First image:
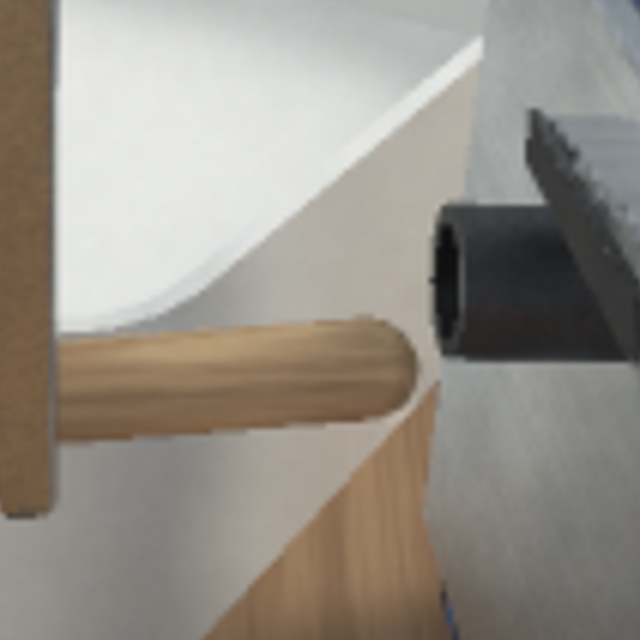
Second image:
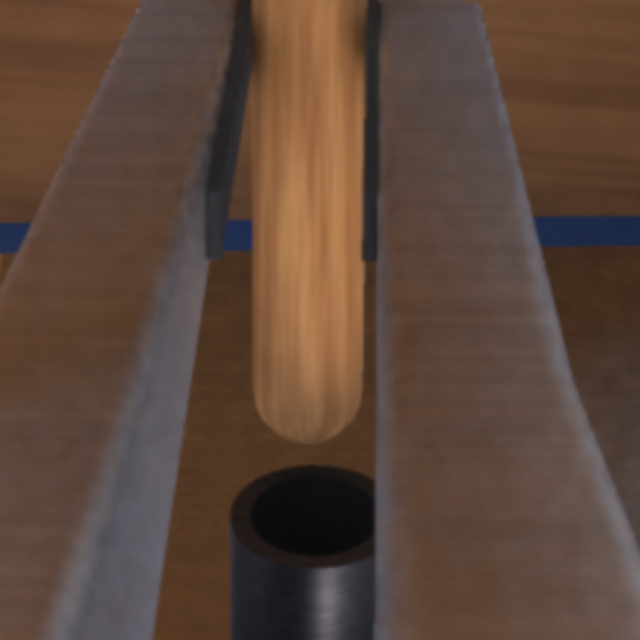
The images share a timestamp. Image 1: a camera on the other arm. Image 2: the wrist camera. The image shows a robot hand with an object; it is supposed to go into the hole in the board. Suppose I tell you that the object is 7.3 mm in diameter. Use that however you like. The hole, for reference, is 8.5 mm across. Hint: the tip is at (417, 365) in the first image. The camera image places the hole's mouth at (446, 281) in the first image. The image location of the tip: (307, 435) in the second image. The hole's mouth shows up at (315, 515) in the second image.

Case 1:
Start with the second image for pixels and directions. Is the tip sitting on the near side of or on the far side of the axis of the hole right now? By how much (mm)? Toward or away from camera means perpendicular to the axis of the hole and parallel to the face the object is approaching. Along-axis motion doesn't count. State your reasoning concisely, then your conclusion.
The second image: tip at (307, 435), hole at (315, 515)
The first image: tip at (417, 365), hole at (446, 281)
Let g be the gap along the axis, d the offset away from the second image's camera, and s the offset to the right in the second image
s ≈ -0.6 mm
In the second image it looks 5.2 mm out along the axis: 0.81 g + 0.59 d = 5.2
In the first image it looks 6.0 mm across the axis (down is positive): 0.84 d - 0.55 s = 6.0
Solving: g = 1.5 mm, d = 6.8 mm
Answer: 6.8 mm to the far side

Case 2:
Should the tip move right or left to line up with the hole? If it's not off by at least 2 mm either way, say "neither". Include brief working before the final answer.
Tip at (307, 435), hole at (315, 515)
Gap along the axis ≈ 1.4 mm
Pushed straight in, it lands at (307, 453)
Its miss has a component of 8.5 px left
Scale that way ≈ 15.09 px/mm
Offset = 8.5 / 15.09 = 0.6 mm
Answer: neither

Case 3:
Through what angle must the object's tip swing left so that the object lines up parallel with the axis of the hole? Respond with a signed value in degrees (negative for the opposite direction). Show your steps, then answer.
Tip at (307, 435)
20 mm back along its center line: (308, 159)
If it were straight, that would be at (310, 172)
The difference has a component of 2.3 px left
At about 15.51 px/mm, that's 2.3 / 15.51 = 0.1 mm
Its rear end leans asin(0.1 / 20) = 0° that way
Answer: 0

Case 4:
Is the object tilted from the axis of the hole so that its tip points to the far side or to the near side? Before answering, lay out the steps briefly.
Tip at (307, 435)
20 mm back along its center line: (308, 159)
If it were straight, that would be at (310, 172)
The difference has a component of 14.5 px to the far side
At about 7.27 px/mm, that's 14.5 / 7.27 = 2.0 mm
Its rear end leans asin(2.0 / 20) = 6° that way, so its tip points to the near side
Answer: near side

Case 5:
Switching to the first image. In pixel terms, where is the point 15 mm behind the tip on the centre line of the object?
(209, 381)

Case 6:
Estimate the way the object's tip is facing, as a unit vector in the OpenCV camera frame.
[1.00, -0.07, 0.02]

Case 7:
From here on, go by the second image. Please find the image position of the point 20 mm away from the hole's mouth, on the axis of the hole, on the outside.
(318, 245)

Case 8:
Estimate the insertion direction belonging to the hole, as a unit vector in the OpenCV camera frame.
[-0.02, 0.92, 0.38]

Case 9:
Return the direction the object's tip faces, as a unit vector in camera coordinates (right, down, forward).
[-0.01, 0.96, 0.29]

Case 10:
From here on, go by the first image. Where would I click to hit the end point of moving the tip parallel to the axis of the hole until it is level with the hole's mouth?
(437, 365)

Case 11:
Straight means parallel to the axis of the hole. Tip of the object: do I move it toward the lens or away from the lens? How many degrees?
Away from the lens, 3°

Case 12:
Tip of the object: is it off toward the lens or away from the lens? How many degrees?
Toward the lens, 3°
